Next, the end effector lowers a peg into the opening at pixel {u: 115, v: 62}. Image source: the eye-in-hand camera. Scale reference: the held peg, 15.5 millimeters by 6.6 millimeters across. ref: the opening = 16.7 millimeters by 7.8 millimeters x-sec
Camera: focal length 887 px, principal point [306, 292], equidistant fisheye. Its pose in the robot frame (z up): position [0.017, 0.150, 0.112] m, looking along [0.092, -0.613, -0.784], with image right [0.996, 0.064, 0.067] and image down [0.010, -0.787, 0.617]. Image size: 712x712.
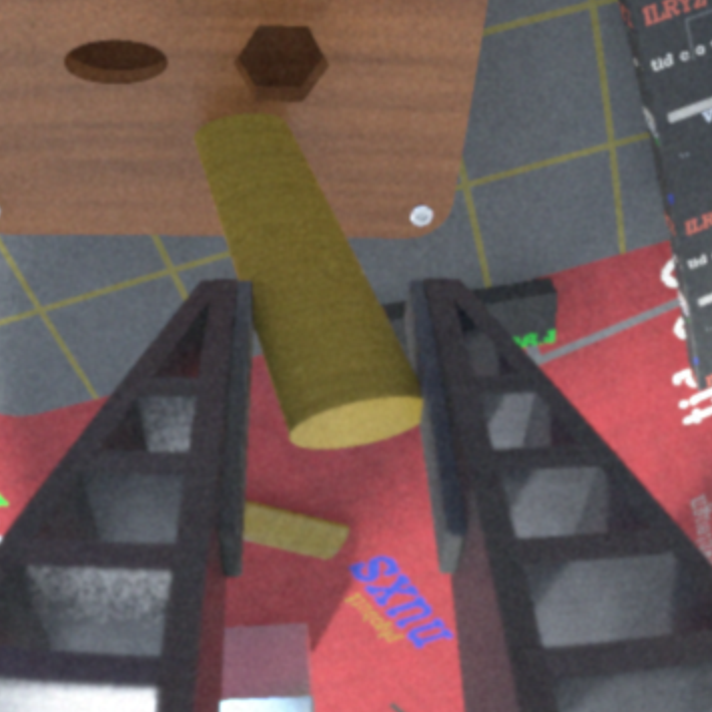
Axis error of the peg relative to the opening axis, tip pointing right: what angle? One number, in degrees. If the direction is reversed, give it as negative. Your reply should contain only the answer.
-11
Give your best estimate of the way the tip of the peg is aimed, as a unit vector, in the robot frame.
[-0.19, 0.00, -0.98]
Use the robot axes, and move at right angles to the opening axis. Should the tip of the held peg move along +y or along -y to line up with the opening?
+y
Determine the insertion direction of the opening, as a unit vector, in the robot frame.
[0.00, 0.00, -1.00]
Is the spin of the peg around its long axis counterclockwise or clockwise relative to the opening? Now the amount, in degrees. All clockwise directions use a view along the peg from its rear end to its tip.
counterclockwise, 4°
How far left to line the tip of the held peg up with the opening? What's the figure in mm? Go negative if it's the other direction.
21.3
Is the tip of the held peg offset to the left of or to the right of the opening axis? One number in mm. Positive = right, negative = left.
21.3
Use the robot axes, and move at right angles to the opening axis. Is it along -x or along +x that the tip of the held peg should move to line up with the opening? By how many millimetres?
-x, 20.1 mm
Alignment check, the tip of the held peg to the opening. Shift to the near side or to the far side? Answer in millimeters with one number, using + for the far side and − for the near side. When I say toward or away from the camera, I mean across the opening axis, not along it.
-8.3
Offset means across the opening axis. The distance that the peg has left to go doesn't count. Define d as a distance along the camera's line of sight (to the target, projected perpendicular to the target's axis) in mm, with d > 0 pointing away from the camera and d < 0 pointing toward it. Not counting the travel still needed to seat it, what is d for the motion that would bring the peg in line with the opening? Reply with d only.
-8.3
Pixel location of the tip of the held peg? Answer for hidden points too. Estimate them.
[241, 132]
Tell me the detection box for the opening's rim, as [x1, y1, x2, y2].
[64, 39, 167, 84]
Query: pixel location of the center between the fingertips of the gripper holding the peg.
[330, 301]
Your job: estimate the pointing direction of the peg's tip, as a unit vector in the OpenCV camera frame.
[-0.25, -0.61, 0.76]
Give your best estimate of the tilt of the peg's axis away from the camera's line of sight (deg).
30°
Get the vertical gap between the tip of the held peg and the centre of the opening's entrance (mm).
2.8 mm
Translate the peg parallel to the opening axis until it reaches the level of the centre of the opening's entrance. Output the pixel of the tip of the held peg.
[241, 124]
